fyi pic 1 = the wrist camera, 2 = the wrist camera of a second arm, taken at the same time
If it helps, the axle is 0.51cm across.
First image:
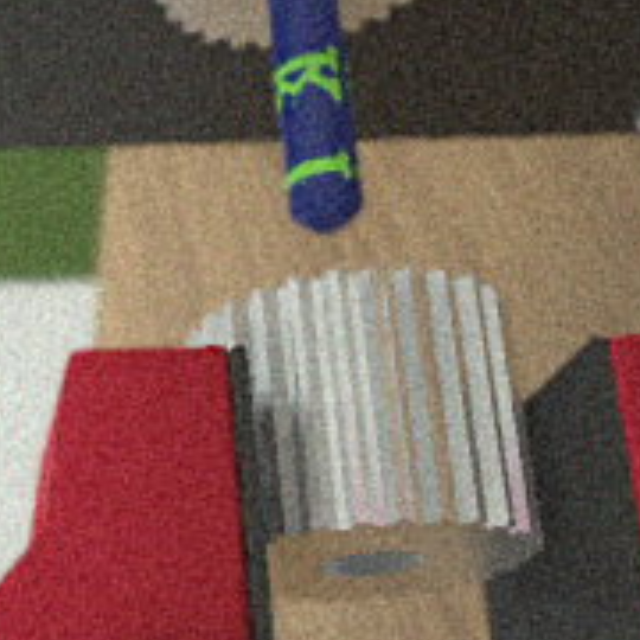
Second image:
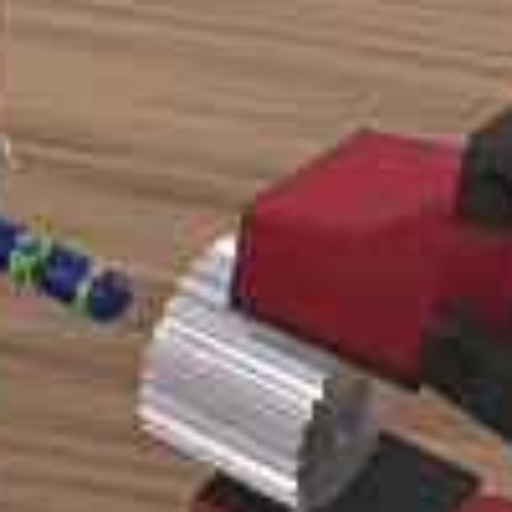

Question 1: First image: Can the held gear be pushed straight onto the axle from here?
No. Move the held gear 0.7 mm away from the camera. Then push it straight on.
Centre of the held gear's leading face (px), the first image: [342, 333]
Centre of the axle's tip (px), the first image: [328, 225]
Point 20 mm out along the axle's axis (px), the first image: [360, 501]
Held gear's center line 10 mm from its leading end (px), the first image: [359, 475]
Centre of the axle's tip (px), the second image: [123, 303]
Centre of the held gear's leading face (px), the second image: [201, 335]
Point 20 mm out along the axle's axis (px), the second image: [306, 391]
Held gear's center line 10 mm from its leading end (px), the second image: [294, 380]
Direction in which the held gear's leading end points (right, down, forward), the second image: [-0.74, -0.33, 0.58]
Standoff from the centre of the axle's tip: 8.4 mm
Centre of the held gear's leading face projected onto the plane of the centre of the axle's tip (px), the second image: [127, 300]
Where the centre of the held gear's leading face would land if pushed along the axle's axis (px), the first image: [329, 220]
